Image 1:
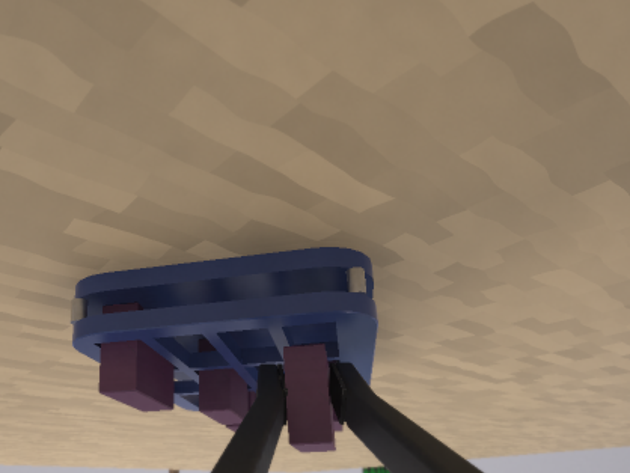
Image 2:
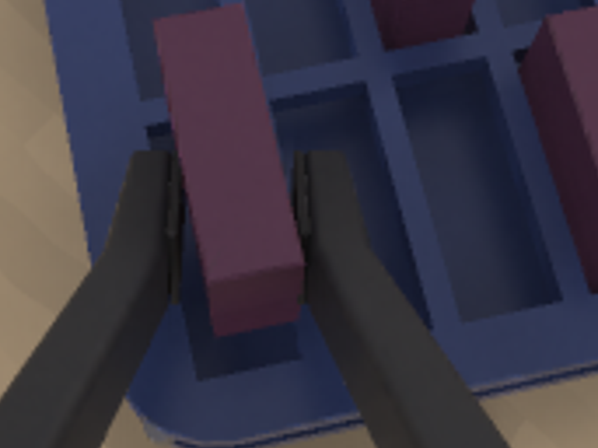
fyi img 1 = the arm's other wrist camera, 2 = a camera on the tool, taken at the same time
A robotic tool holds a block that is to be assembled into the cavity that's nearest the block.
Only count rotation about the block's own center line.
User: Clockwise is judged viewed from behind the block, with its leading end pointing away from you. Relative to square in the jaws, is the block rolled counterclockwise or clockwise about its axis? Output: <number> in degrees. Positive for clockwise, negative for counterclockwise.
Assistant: -12
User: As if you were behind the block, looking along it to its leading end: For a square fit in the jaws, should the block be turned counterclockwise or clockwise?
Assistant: clockwise
